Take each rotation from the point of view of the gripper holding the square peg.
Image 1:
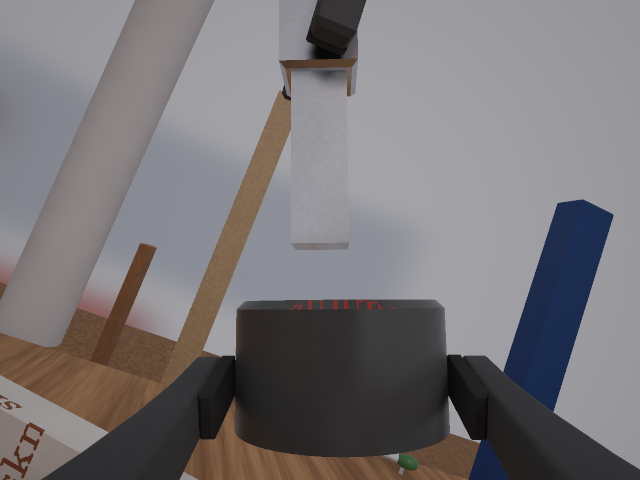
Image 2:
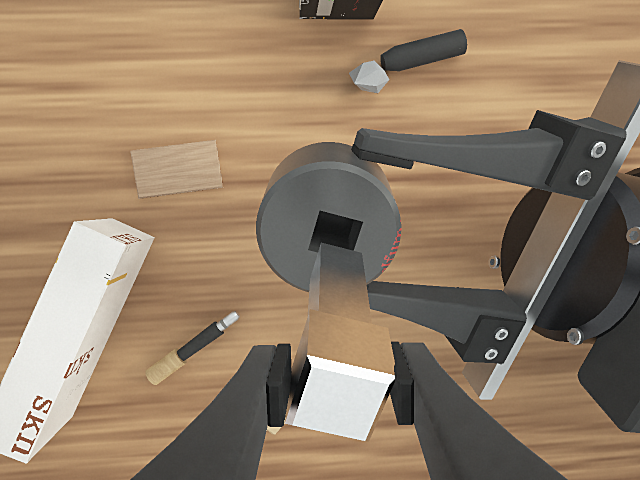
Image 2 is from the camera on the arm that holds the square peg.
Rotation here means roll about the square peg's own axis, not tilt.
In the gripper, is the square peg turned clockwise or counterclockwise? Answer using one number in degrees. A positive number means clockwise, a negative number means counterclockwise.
17.2
